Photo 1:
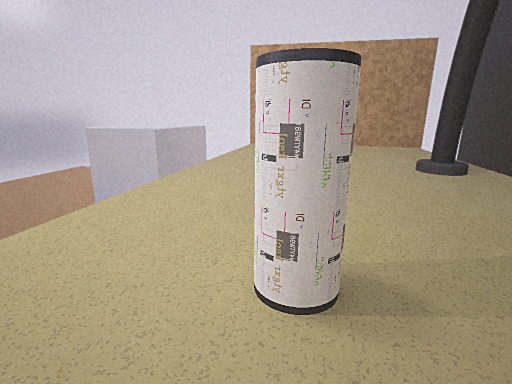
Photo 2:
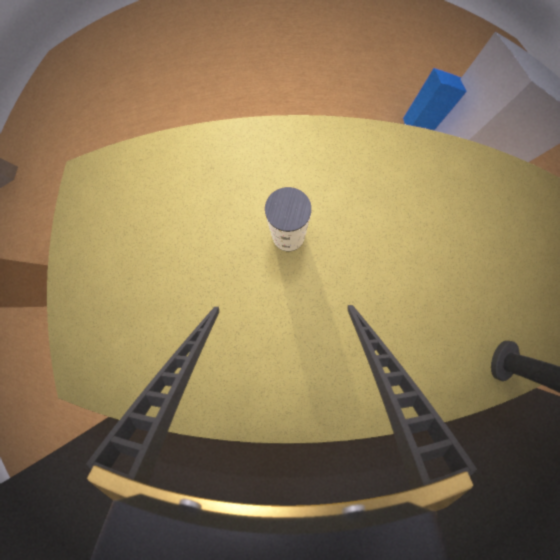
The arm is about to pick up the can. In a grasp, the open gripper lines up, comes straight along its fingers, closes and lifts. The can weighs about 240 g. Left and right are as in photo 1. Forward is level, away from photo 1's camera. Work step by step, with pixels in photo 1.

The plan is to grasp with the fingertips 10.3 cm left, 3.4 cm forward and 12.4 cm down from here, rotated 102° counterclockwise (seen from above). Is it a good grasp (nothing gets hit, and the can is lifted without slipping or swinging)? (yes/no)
Open fingertips: [226, 91] and [375, 93]
Their height above the table: 11.9 cm
Way in: clear.
The fingers overlap it by 1.8 cm from their tips.
Width at the pads: 5.1 cm
Once gripped, the pads press on it about 10° from head-on.
Weight: about 240 g
Center of mass: [300, 185]
The pads can hold that.
Answer: yes
